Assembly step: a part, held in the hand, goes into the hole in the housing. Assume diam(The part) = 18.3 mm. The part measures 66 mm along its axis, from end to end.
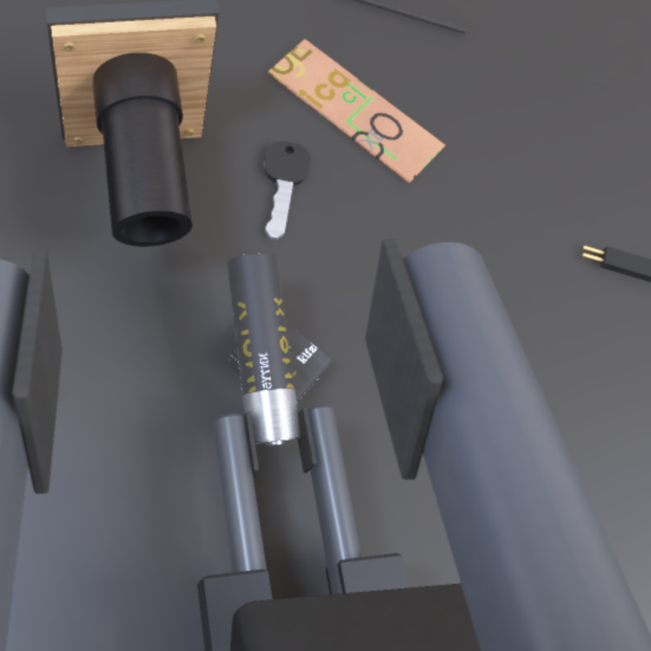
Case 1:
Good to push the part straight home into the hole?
No. Tilt the part's tail end 9 degrees toward the camera, pivoting on its tip. Shift the part 34 mm left and 17 mm toward the camera. Then guide it straight in.

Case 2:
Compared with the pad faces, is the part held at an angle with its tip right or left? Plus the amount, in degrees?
0 degrees
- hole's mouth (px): (152, 229)
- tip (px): (251, 259)
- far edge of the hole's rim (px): (155, 241)
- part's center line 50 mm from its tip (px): (269, 397)
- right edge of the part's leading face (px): (276, 256)
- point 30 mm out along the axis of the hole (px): (161, 309)
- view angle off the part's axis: 76 degrees
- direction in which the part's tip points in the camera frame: [-0.10, -0.96, 0.26]

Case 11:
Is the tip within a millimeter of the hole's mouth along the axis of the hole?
no
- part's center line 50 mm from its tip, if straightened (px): (273, 393)
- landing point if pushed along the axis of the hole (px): (247, 235)
